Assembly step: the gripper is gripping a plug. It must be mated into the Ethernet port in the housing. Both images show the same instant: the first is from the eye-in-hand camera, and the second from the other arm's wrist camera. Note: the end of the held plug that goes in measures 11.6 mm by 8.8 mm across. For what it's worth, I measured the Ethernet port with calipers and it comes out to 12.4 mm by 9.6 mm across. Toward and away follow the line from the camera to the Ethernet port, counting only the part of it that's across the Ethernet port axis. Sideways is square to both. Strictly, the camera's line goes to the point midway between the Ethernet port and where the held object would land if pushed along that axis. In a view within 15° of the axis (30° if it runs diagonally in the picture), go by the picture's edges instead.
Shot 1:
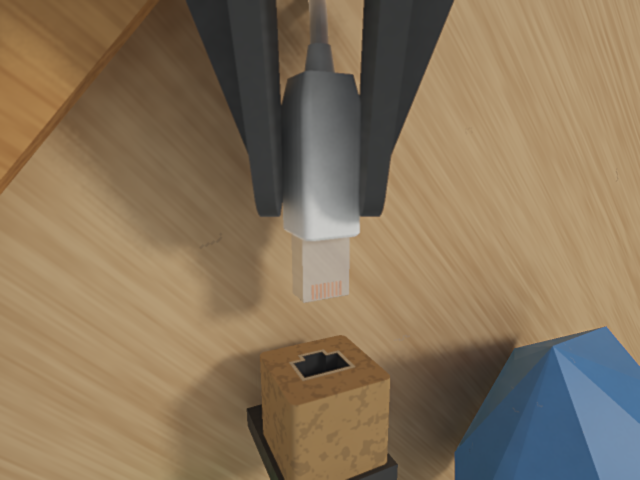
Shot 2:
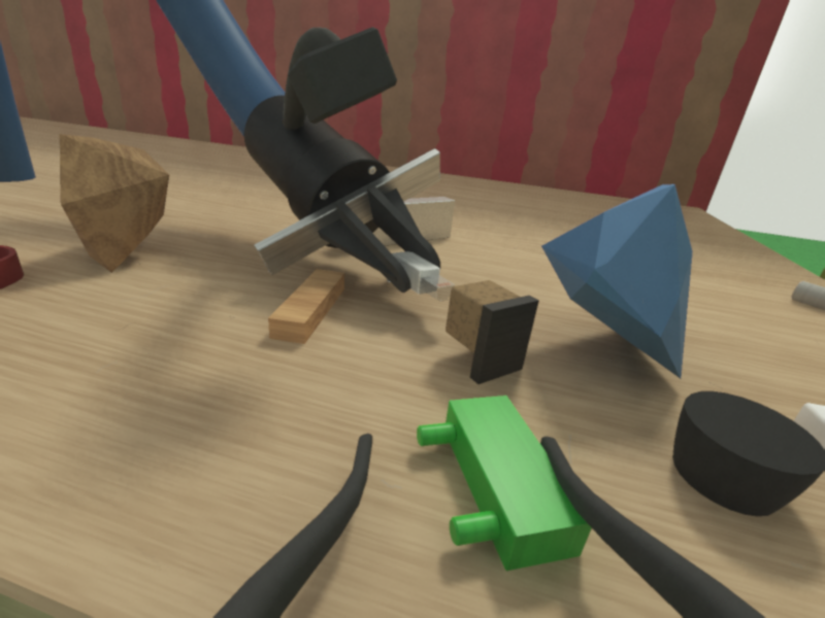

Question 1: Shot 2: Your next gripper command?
It's lined up and straight, so slide it straight in.
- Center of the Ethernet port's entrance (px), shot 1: (321, 364)
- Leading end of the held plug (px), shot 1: (320, 294)
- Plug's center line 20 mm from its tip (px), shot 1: (320, 211)
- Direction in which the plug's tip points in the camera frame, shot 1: [0.01, 0.97, 0.23]
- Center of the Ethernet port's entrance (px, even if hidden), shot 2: (468, 306)
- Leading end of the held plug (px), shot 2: (445, 291)
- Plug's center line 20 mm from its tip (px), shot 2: (424, 278)
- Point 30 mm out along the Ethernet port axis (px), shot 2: (433, 283)
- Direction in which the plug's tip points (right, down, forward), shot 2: [0.54, 0.41, -0.74]
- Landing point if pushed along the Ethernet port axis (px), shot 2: (468, 306)
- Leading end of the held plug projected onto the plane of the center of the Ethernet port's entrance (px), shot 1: (321, 365)

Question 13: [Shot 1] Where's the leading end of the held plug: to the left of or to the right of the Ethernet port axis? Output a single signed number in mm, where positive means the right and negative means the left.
0
